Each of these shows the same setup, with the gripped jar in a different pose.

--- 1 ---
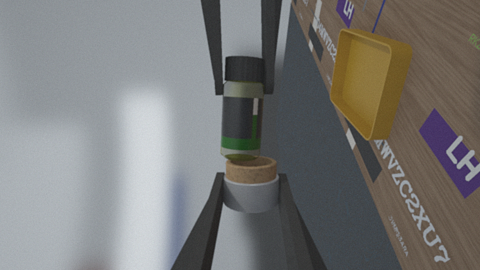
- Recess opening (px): [251, 161]

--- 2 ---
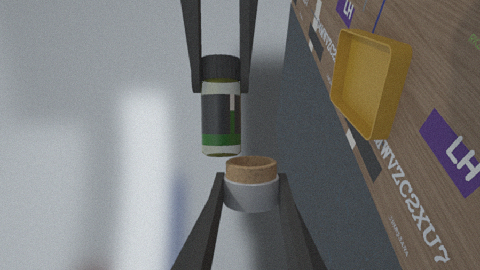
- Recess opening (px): [251, 161]

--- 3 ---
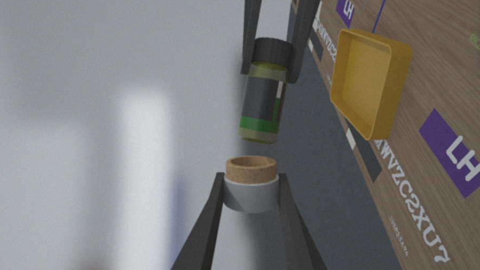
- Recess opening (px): [251, 161]

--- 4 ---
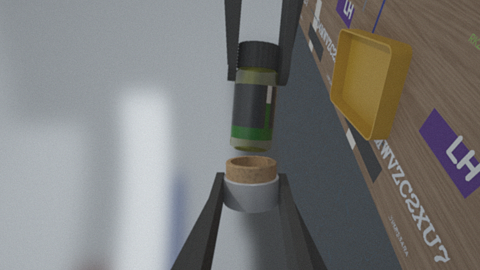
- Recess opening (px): [251, 161]

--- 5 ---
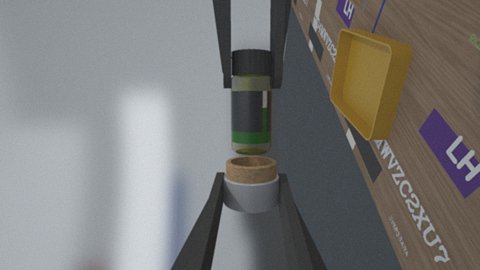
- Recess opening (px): [251, 161]

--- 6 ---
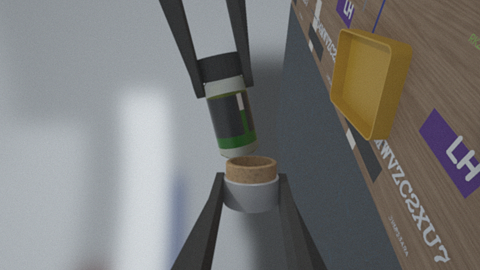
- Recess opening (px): [251, 161]

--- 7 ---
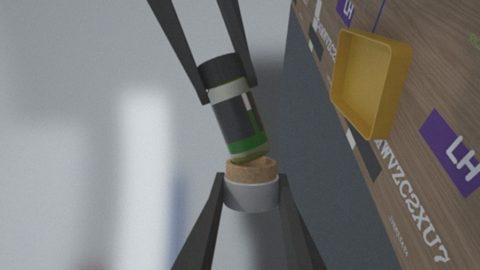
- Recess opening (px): [251, 161]

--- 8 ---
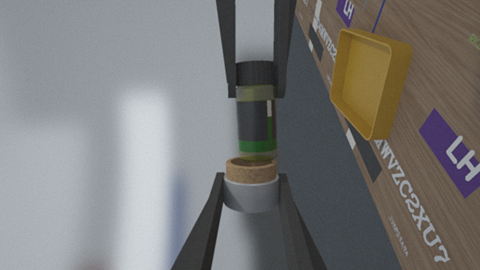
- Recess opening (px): [251, 161]
